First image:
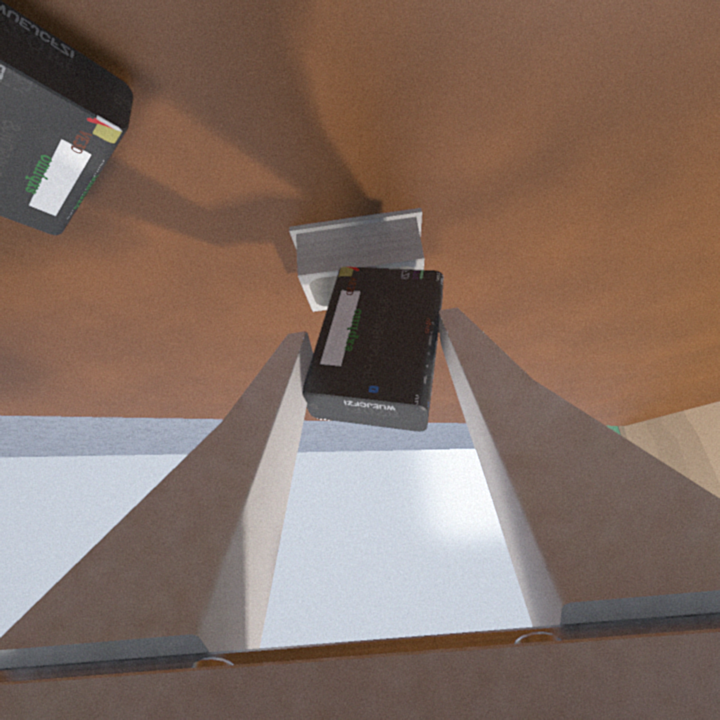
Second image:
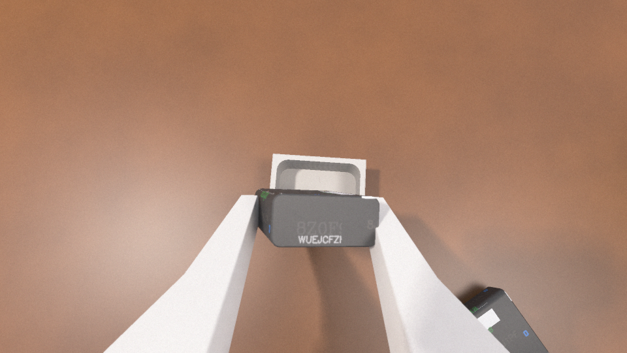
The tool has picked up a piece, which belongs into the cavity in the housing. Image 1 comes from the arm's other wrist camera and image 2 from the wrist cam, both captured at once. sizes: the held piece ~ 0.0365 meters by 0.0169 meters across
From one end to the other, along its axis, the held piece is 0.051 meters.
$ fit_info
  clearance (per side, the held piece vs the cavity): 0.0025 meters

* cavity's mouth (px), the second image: [317, 183]
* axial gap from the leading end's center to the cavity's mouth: 9 mm
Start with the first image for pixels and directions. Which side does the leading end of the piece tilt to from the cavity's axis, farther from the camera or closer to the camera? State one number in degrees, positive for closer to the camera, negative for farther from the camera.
-12
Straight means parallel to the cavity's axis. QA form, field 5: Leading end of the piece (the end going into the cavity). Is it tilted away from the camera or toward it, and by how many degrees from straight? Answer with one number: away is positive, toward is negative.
12°
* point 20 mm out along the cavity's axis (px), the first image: [369, 333]
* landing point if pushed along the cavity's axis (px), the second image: [295, 210]
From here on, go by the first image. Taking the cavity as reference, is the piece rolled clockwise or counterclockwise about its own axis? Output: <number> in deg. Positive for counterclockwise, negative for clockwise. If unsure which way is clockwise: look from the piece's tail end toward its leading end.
3
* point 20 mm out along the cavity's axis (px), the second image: [318, 173]
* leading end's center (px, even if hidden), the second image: [294, 207]
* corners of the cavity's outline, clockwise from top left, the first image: [306, 279], [417, 264], [415, 295], [317, 308]
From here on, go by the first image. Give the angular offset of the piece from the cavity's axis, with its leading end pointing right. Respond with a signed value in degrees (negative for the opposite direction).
16
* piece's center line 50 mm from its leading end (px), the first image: [364, 411]
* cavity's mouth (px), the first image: [363, 287]
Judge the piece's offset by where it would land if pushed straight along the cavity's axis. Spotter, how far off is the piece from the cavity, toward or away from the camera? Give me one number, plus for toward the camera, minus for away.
+14 mm
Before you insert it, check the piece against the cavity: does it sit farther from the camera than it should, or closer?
Closer
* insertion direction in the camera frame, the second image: [0.00, 0.21, 0.98]
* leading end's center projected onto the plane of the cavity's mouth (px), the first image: [387, 263]
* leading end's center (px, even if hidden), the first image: [391, 284]
